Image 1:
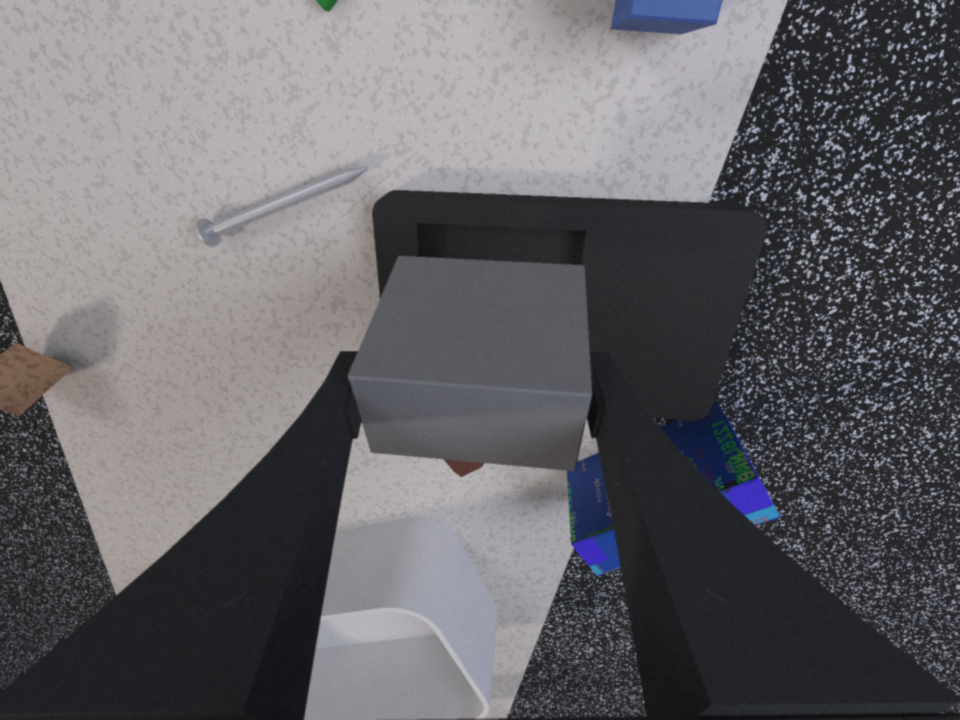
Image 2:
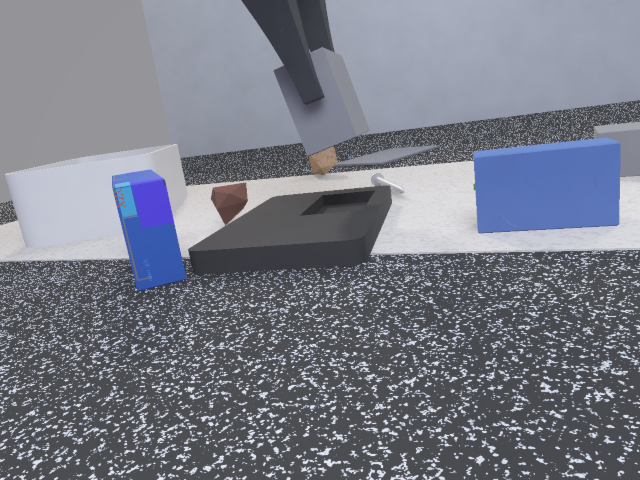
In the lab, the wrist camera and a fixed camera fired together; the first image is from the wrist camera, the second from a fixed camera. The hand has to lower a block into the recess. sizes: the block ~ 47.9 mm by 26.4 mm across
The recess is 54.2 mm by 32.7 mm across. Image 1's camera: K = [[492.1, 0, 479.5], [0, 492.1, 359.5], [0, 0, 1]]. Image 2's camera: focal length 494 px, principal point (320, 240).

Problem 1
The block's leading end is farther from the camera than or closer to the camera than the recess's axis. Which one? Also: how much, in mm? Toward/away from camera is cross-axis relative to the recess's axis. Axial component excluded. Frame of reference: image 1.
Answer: 4.4 mm closer
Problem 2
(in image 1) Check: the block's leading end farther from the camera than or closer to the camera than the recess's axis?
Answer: closer
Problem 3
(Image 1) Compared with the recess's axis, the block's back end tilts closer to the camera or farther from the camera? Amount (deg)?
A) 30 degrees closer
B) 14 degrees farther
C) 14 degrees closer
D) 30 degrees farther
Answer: B
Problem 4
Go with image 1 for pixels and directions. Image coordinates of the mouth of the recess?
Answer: (498, 275)
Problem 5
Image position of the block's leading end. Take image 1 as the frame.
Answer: (490, 300)
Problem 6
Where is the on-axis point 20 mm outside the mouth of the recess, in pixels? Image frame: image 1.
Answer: (492, 298)
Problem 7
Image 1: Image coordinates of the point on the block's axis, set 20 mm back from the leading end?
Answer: (481, 350)
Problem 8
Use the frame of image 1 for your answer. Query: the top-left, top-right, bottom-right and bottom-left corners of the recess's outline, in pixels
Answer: (416, 222), (586, 230), (574, 324), (421, 314)
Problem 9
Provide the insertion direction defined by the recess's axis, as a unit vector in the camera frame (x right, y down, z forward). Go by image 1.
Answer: [0.11, -0.50, 0.86]
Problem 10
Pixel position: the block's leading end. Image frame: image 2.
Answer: (341, 142)
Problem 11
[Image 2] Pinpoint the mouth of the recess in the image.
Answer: (340, 201)
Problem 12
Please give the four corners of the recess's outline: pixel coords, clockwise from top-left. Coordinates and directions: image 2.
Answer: (298, 215), (322, 195), (375, 190), (362, 210)
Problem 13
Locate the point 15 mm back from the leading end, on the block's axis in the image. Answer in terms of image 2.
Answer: (330, 115)
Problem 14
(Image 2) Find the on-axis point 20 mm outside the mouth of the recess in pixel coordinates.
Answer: (335, 165)
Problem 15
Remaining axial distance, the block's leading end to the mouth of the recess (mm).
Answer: 31.9 mm
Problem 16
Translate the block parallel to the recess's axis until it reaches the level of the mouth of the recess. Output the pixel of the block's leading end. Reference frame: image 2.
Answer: (348, 201)
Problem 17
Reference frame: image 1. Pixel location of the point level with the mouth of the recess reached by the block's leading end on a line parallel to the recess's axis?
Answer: (499, 262)
